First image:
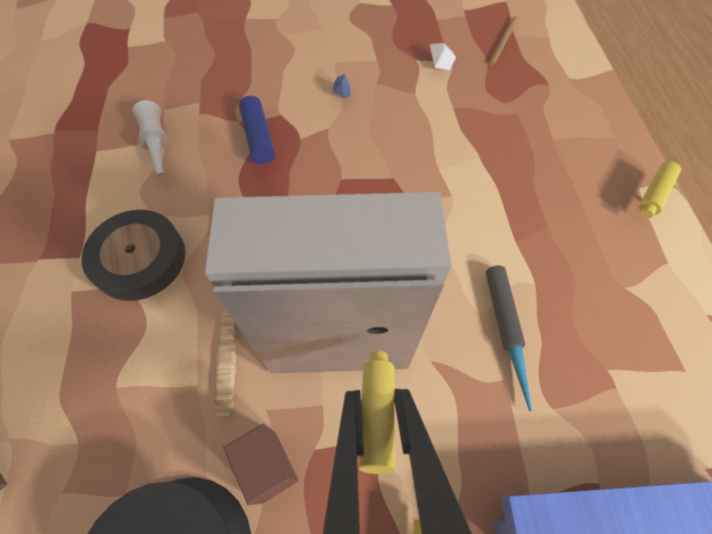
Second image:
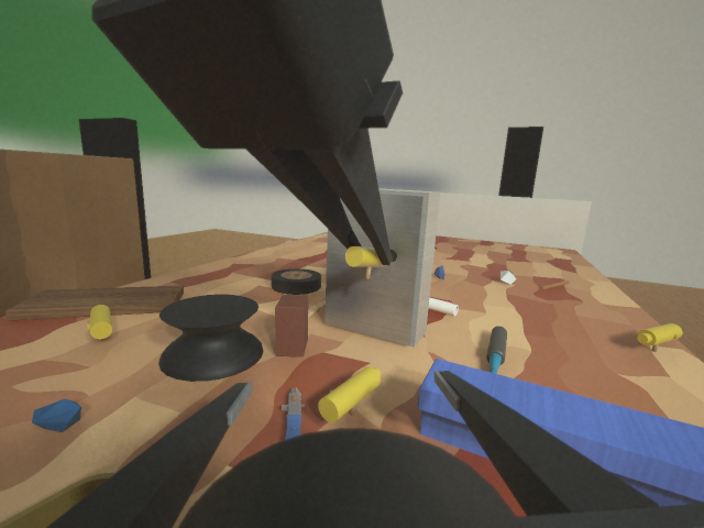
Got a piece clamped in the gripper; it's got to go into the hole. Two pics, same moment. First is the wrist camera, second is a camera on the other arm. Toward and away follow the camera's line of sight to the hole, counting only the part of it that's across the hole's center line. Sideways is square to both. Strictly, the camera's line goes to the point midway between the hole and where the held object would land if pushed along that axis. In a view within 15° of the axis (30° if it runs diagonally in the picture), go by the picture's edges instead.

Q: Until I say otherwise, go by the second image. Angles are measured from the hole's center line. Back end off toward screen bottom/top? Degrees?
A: Toward screen top, 11.4°
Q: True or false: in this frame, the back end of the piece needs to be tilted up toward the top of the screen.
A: False
